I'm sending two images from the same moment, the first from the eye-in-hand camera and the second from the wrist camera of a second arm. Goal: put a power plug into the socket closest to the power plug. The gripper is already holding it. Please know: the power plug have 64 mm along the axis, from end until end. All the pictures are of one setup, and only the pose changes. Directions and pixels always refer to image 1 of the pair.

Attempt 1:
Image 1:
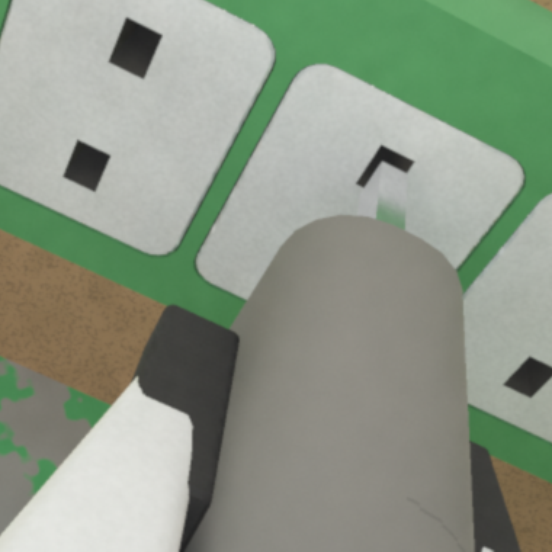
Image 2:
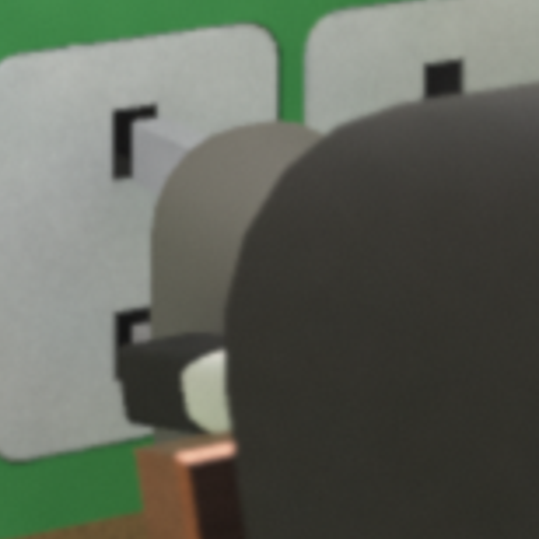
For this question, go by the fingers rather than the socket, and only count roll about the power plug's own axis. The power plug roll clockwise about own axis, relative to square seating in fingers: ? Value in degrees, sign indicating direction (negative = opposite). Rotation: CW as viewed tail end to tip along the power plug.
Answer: 0.0

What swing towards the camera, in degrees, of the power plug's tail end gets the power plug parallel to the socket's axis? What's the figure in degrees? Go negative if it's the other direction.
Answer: 0.0

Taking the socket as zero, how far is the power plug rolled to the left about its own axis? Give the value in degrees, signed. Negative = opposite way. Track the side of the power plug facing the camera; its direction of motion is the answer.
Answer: 0.0

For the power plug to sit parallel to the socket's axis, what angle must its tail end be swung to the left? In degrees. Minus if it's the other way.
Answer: 0.0

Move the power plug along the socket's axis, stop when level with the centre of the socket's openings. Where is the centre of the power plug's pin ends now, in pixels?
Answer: [348, 226]

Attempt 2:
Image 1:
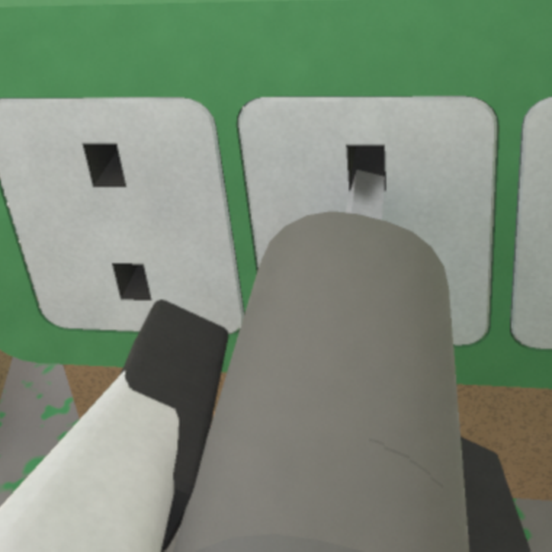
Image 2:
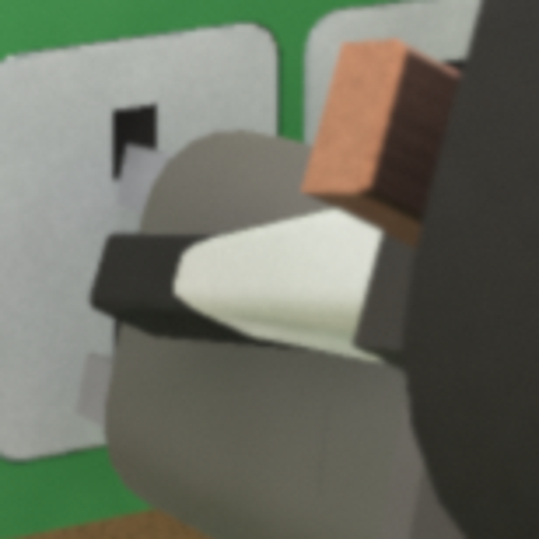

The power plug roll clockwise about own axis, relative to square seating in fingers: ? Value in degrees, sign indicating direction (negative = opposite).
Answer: -14.2

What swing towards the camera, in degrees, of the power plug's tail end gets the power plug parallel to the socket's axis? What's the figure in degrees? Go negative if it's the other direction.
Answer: -5.6

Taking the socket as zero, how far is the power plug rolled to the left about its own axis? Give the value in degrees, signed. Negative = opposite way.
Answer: -16.3

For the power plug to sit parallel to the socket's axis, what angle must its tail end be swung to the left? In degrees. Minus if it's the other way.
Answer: 0.8

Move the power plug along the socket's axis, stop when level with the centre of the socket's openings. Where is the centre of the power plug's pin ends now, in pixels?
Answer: [347, 247]

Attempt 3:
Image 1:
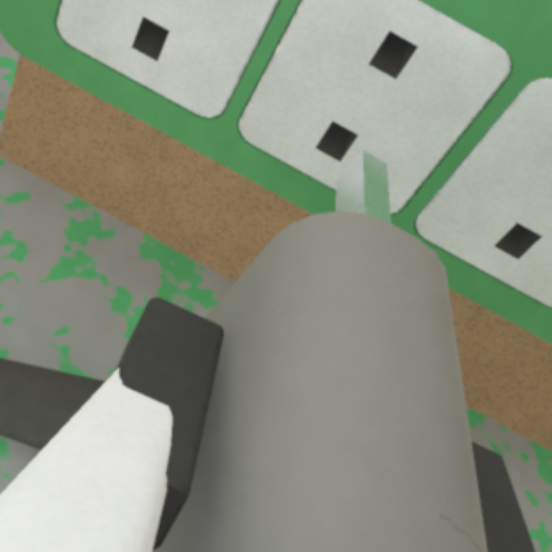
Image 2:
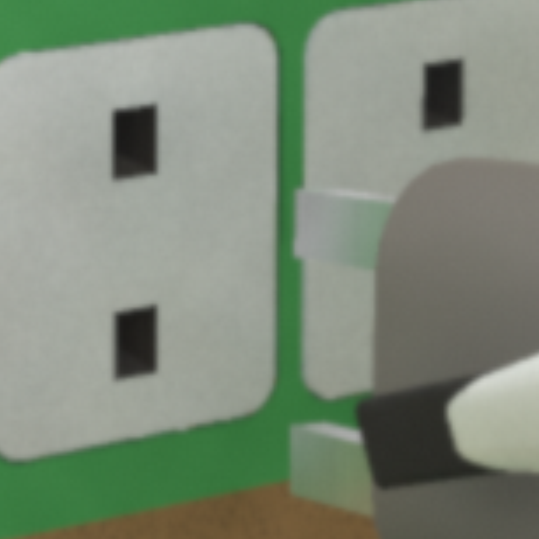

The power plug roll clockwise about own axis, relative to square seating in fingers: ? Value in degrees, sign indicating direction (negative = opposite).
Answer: 7.7

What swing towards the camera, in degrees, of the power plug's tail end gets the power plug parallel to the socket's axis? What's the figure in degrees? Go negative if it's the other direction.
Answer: -6.7

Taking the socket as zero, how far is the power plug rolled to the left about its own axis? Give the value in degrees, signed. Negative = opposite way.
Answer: -8.3

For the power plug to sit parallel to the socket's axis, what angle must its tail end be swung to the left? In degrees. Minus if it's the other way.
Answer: 11.8

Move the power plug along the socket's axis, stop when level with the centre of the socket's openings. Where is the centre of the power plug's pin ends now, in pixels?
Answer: [363, 100]

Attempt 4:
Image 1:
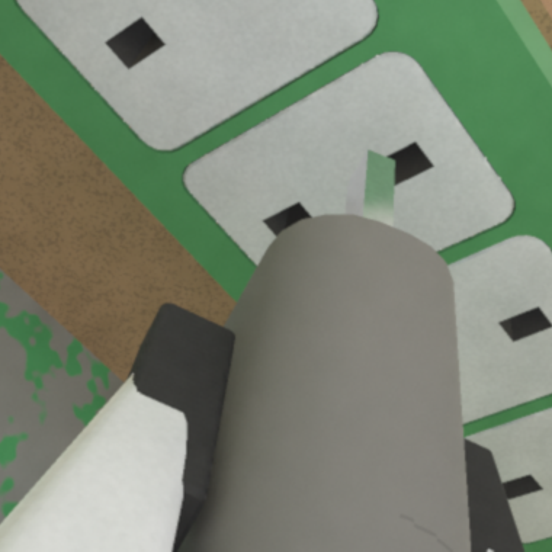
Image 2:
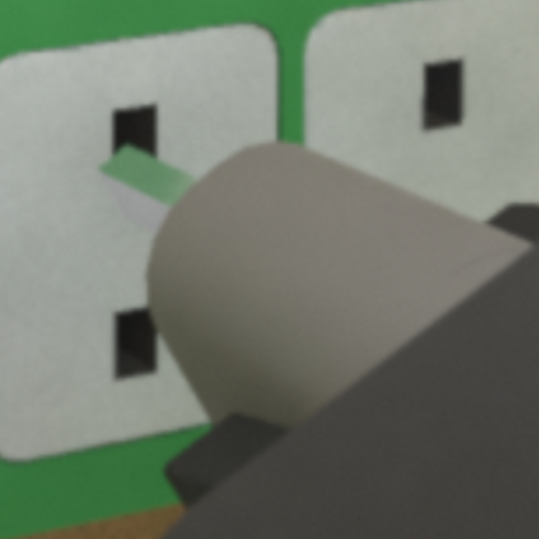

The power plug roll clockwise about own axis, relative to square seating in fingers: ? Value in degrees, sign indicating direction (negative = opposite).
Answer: -2.2

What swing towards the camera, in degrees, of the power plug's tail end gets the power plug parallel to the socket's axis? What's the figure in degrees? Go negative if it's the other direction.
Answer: 1.9

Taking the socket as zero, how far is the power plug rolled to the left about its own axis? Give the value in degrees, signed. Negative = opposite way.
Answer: 30.3

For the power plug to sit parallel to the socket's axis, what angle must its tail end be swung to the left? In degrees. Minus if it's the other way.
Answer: 1.1

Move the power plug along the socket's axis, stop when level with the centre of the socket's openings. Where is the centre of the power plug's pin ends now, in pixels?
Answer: [344, 175]
